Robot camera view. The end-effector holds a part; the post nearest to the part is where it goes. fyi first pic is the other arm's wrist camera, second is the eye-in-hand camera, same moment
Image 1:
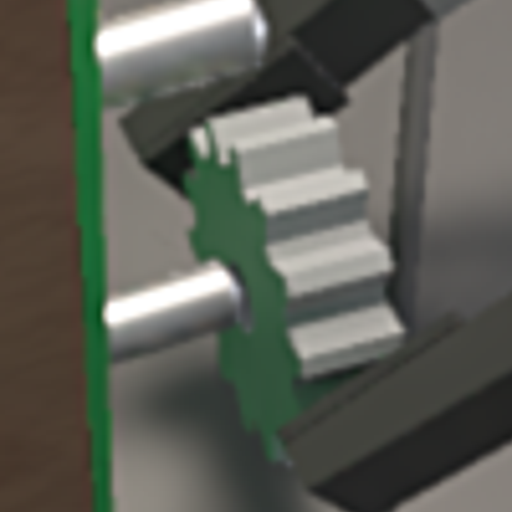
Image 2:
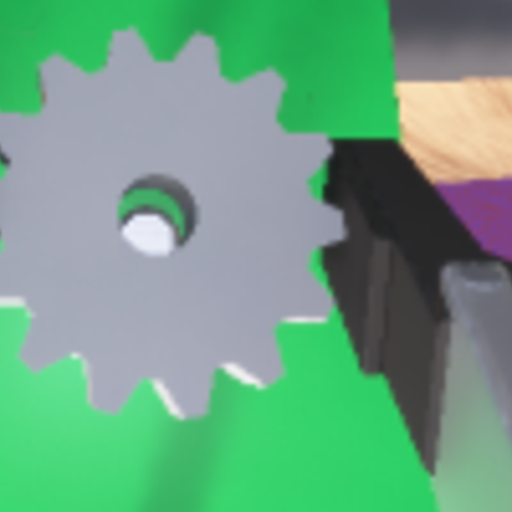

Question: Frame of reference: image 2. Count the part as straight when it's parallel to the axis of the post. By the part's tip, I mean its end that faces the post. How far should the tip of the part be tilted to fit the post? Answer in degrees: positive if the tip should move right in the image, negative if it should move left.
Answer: +3°
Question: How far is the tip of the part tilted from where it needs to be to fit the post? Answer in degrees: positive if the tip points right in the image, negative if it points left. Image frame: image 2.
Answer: -3°
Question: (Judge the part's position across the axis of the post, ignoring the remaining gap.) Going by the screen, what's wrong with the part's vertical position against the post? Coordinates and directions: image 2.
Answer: It's high
